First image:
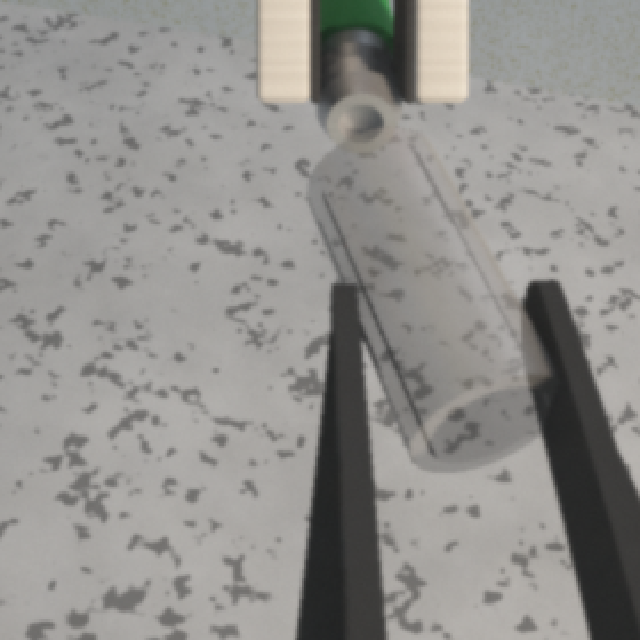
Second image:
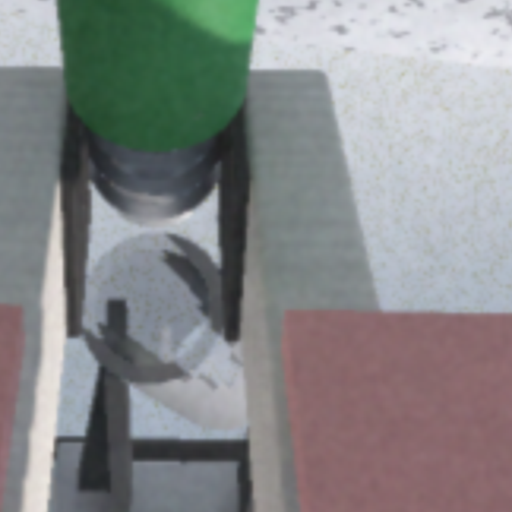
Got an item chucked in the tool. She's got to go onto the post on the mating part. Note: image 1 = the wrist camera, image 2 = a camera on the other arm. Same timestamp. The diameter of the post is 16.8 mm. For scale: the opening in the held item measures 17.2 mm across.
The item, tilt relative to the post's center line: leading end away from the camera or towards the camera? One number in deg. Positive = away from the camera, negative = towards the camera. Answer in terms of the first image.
-12
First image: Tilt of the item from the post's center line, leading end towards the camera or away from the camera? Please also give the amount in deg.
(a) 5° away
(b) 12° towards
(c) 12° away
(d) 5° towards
b
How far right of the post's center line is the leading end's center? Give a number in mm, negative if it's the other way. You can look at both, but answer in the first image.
1
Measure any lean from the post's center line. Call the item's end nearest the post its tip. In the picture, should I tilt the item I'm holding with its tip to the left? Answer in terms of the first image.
No
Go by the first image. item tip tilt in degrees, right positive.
-13
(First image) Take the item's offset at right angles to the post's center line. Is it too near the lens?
Yes
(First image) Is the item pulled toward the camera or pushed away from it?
pulled
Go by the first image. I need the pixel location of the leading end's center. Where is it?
[372, 179]
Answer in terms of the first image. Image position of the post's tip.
[361, 124]
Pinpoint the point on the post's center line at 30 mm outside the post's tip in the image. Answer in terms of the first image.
[373, 217]
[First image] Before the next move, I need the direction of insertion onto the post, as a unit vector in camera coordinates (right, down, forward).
[0.00, -0.50, 0.87]
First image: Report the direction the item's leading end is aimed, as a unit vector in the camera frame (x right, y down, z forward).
[-0.26, -0.62, 0.74]
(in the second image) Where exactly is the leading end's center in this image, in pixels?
[151, 306]
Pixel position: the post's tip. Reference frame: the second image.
[154, 181]
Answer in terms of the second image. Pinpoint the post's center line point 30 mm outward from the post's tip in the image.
[153, 279]
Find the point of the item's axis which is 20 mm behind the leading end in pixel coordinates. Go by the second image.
[183, 334]
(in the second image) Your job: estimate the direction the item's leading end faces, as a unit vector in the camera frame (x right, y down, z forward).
[-0.29, -0.36, -0.89]
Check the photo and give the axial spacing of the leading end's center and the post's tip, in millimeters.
27
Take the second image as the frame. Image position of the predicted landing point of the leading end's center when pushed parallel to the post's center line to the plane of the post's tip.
[152, 220]
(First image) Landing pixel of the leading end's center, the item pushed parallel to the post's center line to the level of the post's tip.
[361, 98]
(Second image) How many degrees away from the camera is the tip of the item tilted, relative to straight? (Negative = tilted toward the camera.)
-10°
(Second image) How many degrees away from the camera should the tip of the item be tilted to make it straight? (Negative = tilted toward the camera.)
10°
